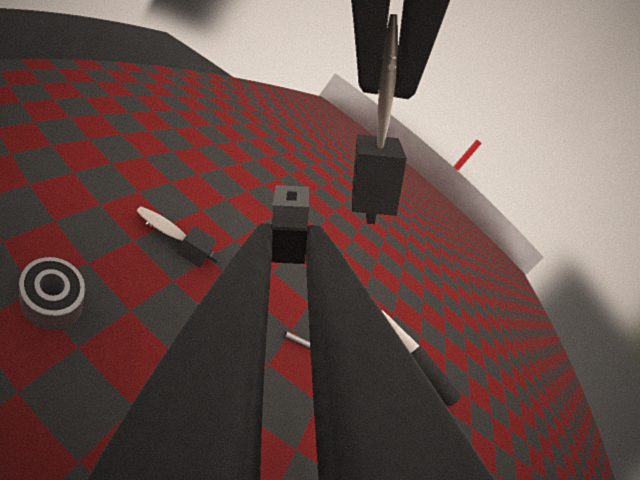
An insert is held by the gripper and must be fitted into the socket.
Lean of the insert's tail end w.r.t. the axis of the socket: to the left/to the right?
left
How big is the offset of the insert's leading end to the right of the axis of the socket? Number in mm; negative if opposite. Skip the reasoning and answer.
26.0
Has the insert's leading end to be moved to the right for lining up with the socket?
no
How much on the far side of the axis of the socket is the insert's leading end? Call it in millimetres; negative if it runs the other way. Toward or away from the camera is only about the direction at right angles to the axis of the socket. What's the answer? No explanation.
-10.8
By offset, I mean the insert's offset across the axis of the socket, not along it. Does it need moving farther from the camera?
Yes.
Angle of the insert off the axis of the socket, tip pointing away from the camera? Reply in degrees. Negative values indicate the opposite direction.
1.5
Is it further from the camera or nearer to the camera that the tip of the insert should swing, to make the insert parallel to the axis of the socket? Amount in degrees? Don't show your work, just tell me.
nearer, 1.5 degrees
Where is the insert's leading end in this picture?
[370, 219]
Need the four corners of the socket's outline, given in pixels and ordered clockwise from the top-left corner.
[287, 190], [297, 191], [296, 200], [285, 199]
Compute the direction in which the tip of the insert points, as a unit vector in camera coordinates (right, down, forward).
[-0.04, 0.82, 0.58]
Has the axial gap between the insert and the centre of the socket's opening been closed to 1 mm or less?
yes
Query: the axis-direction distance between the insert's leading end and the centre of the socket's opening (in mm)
0.3 mm
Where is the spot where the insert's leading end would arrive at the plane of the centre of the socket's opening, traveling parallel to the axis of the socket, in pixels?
[370, 219]
